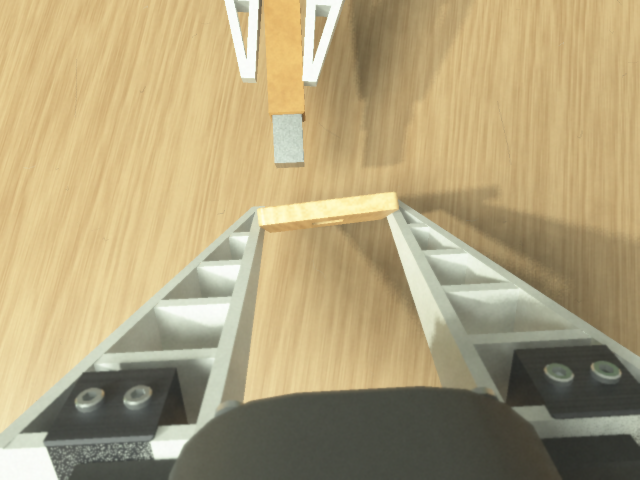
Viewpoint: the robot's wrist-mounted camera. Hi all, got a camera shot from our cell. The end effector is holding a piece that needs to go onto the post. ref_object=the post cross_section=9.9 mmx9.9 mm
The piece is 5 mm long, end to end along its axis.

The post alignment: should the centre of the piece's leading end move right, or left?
left

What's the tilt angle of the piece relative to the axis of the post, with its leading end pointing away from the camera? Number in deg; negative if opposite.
0

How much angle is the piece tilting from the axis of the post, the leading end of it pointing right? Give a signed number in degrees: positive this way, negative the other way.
-4

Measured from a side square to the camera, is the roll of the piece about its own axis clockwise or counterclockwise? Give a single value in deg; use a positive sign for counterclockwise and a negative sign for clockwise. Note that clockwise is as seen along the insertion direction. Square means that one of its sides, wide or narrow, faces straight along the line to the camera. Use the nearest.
-2
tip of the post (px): (289, 165)
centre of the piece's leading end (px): (325, 206)
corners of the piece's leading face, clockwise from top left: (256, 208), (398, 190), (379, 205), (268, 219)
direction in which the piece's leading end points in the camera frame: [-0.12, -0.99, 0.04]
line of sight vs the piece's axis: 84°
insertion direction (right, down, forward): [-0.05, -1.00, 0.03]
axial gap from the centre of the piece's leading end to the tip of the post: 15.1 mm
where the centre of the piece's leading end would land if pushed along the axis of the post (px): (323, 163)
